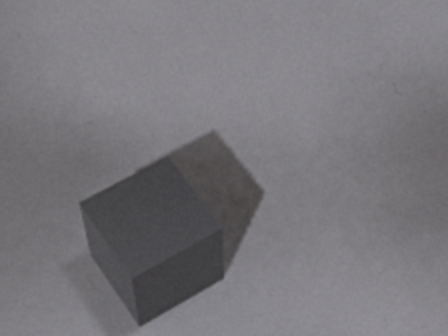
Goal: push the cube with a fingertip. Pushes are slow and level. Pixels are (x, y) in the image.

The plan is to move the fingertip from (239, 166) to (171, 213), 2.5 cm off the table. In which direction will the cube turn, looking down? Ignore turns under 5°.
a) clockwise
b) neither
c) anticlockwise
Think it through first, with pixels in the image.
In the image, it goes mostly left.
The center of mass is at (153, 242). Projected to the push's height, it's at (151, 224).
The push's line passes through the center of mass.
Pushing left, through the center of mass, slides it with almost no turn.
Answer: b
